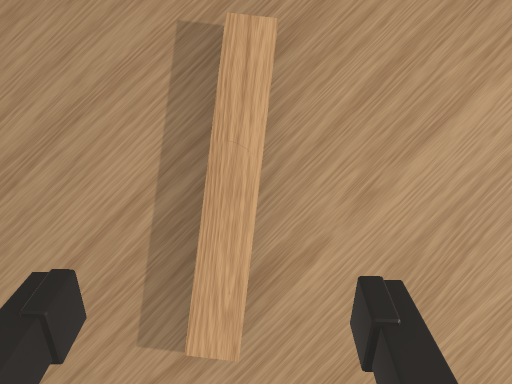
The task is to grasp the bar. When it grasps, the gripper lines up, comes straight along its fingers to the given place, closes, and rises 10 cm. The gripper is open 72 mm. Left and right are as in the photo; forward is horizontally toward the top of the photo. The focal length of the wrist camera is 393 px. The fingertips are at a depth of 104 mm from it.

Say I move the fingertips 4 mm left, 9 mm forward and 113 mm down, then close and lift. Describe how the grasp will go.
It's held firmly, and lifts cleanly.

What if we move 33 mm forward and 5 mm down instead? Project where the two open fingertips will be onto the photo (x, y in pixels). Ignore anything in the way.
(90, 172) and (346, 178)
